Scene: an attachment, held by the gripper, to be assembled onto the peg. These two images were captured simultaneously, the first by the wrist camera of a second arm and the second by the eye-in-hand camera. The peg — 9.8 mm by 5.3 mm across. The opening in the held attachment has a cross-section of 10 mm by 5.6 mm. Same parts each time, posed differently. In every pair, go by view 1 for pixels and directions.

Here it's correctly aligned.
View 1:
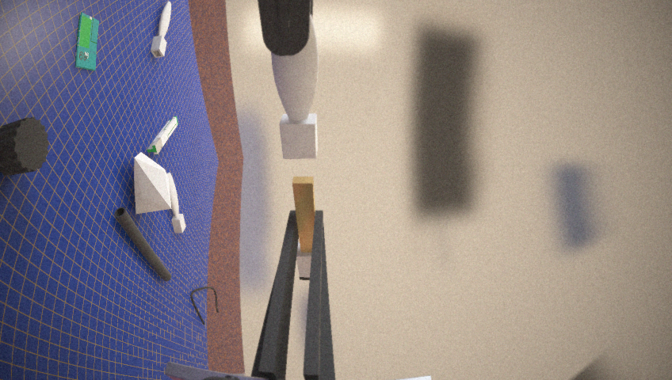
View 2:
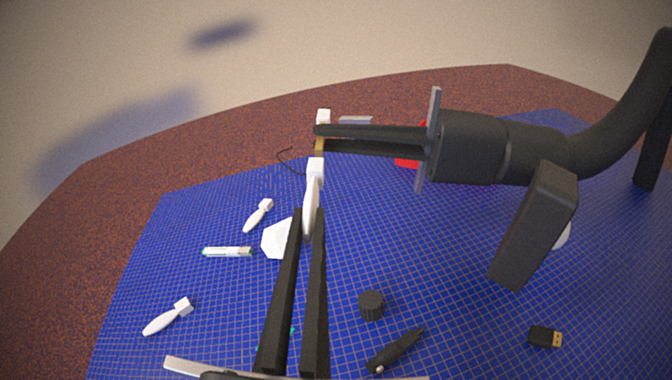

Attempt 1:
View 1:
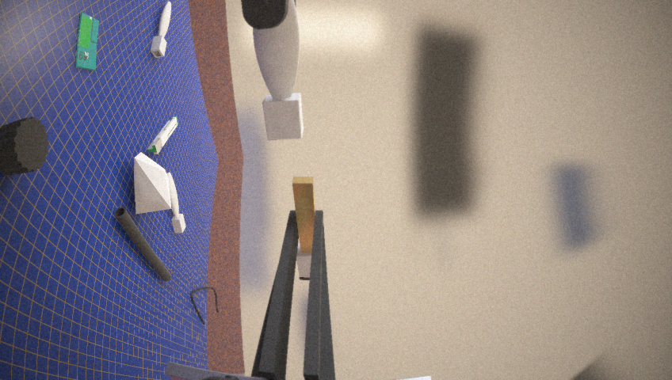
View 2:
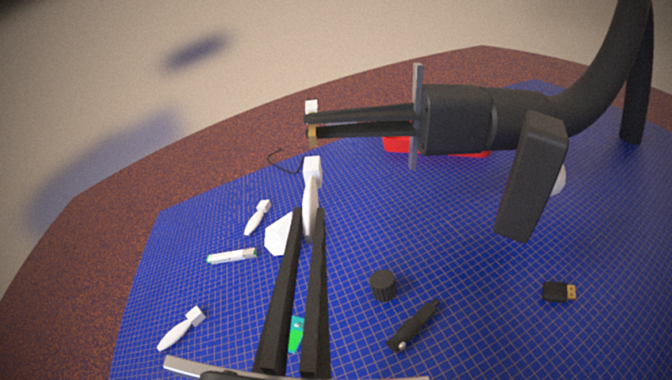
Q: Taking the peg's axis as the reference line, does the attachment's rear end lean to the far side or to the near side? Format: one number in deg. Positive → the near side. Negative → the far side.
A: -4

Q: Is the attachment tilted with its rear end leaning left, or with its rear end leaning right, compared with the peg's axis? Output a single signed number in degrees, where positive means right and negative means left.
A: -1

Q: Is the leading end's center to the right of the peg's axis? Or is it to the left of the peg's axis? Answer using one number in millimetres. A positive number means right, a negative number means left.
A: -5.8

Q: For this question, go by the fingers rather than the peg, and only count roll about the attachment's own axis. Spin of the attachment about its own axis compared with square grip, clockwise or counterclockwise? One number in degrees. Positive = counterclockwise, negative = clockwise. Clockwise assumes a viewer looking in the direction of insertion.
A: 6
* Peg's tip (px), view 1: (302, 179)
